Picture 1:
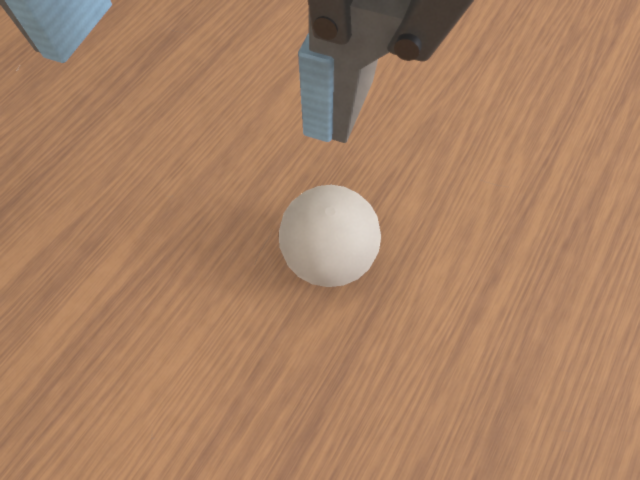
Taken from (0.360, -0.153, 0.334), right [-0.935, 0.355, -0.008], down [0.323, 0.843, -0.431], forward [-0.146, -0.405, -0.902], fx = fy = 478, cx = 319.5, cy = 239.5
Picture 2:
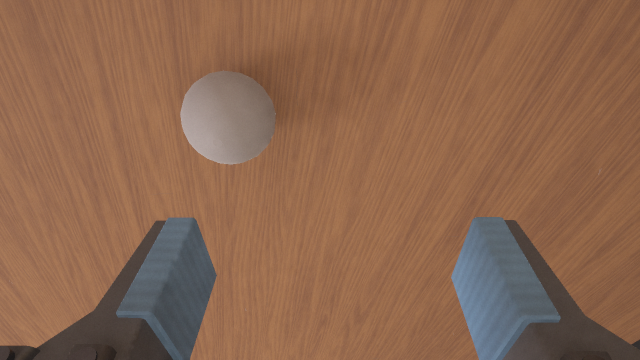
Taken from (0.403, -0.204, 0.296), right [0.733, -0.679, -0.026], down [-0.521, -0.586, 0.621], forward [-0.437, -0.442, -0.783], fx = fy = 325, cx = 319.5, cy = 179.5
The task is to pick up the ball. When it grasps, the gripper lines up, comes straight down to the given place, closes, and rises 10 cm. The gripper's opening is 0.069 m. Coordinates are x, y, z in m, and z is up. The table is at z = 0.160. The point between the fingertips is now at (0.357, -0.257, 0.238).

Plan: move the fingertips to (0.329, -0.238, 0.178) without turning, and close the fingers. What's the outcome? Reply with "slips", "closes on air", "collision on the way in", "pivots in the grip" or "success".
success

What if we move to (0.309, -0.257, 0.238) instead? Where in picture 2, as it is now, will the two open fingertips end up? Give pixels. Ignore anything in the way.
(126, 308) and (329, 310)

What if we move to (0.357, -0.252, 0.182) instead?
(239, 135) and (411, 133)
